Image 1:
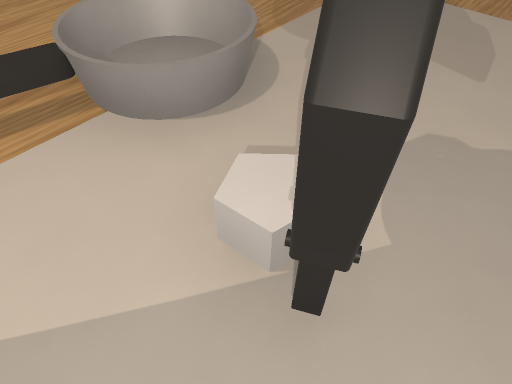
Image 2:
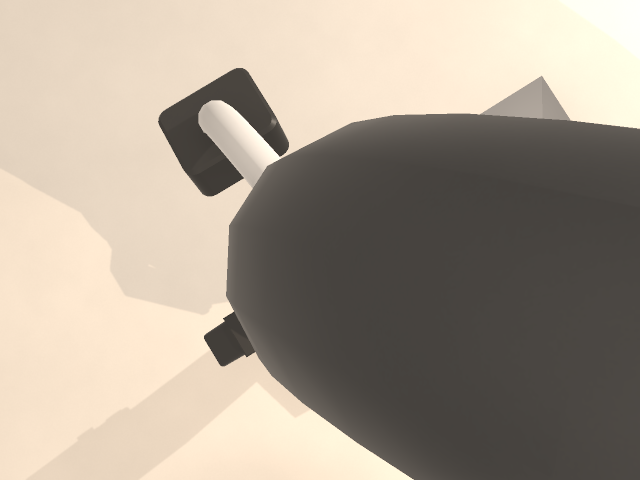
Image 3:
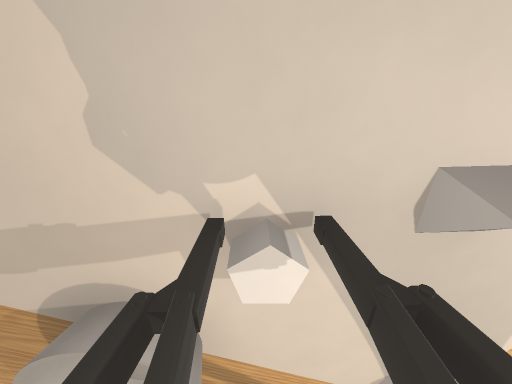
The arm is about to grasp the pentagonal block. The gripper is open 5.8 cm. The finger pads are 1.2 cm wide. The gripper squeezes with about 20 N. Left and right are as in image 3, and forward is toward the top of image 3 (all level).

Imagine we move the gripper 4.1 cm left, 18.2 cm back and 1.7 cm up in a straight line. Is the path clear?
No
